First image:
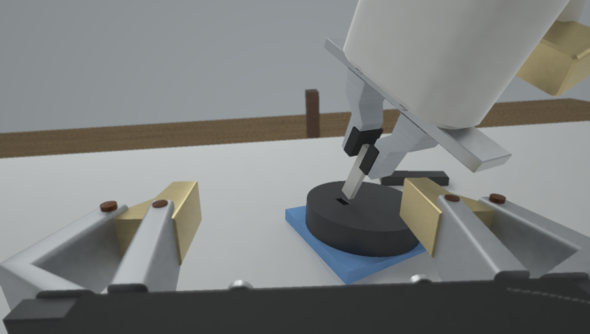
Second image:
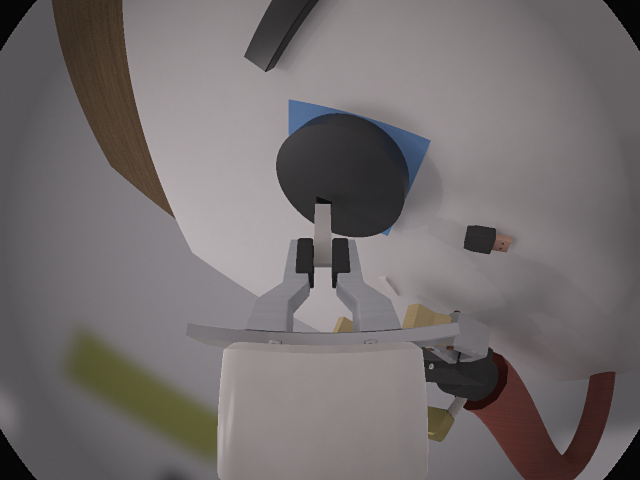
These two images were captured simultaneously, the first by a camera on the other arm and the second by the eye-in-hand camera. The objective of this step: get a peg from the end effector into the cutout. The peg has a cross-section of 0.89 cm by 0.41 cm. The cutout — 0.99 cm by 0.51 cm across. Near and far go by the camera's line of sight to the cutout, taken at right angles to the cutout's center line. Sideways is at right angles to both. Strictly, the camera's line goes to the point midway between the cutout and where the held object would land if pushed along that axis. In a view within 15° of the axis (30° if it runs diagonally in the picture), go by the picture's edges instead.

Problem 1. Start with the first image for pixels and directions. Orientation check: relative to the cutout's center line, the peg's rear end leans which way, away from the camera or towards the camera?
Towards
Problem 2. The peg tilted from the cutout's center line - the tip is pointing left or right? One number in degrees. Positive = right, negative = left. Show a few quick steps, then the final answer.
Tip at [347, 194]
20 mm back along its center line: [358, 172]
If it were straight, that would be at [350, 165]
The difference has a component of 8.0 px right
At about 1.6 px/mm, that's 8.0 / 1.6 = 5.0 mm
Its rear end leans asin(5.0 / 20) = 14° that way, so its tip points left
=> -14
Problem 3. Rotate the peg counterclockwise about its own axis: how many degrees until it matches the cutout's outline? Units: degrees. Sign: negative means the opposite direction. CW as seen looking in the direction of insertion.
-5
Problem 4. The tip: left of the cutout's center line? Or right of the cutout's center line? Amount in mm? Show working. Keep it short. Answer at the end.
Tip at [347, 194], cutout at [342, 201]
Gap along the axis ≈ 5.3 mm
Pushed straight in, it lands at [346, 201]
Its miss has a component of 4.1 px right
Scale that way ≈ 1.51 px/mm
Offset = 4.1 / 1.51 = 2.7 mm
=> Right, 2.7 mm
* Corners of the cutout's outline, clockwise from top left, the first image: [335, 198], [341, 197], [350, 203], [343, 204]
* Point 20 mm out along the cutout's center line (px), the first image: [345, 173]
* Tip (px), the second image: [322, 206]
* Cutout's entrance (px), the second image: [323, 202]
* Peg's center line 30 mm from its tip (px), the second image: [322, 249]
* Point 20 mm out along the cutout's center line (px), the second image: [309, 224]
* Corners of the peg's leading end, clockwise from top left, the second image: [315, 203], [330, 203], [330, 208], [315, 208]
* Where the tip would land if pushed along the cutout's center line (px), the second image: [326, 200]
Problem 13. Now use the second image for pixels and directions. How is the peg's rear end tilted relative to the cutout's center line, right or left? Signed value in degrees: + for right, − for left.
23
